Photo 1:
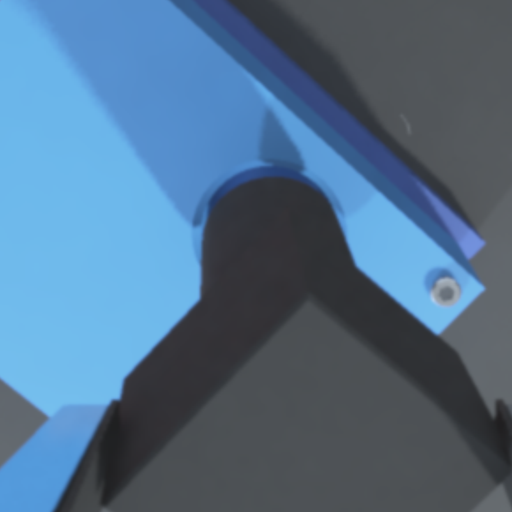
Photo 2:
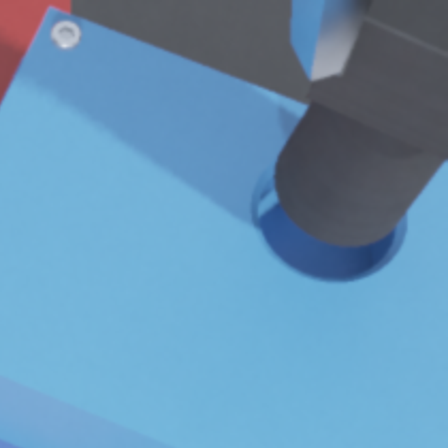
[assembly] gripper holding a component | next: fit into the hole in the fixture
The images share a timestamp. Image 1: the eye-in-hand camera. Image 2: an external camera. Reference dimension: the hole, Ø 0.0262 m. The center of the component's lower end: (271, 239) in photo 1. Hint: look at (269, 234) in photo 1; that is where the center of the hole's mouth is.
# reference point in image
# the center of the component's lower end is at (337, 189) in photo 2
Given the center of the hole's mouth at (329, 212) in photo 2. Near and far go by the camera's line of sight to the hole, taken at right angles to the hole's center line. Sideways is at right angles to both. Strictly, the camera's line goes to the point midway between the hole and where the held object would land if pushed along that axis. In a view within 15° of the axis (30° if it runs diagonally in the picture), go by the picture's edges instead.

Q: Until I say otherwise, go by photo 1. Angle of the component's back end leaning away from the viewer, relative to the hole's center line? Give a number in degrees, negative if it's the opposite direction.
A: 2.9
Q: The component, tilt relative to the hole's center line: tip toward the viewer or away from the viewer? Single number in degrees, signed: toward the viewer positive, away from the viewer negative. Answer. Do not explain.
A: 2.9
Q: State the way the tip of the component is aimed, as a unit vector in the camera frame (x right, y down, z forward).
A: [-0.10, -0.26, 0.96]
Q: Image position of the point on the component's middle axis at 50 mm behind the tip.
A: (296, 382)
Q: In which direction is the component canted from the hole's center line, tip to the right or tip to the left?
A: Left
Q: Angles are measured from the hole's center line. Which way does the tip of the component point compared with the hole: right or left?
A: Left
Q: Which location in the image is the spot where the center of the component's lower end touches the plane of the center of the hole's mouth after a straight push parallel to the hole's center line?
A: (272, 228)
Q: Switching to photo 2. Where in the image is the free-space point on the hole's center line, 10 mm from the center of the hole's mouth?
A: (341, 186)
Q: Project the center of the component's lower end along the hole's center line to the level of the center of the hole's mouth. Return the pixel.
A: (329, 206)
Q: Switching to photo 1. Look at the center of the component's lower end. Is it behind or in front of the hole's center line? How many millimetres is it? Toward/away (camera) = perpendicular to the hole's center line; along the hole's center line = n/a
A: In front, 1.3 mm
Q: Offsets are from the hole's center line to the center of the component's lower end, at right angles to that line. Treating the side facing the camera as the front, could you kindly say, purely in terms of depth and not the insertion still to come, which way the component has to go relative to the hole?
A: Toward the back
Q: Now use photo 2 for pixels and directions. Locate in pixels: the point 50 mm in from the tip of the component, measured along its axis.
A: (433, 49)
